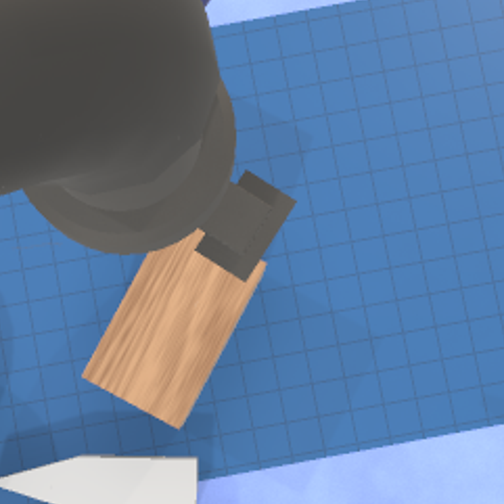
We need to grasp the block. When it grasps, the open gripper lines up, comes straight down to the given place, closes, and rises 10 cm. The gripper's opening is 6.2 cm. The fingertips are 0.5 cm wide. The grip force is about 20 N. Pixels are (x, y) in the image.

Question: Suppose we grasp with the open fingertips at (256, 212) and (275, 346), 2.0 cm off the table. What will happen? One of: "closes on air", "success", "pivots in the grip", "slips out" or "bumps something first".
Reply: slips out
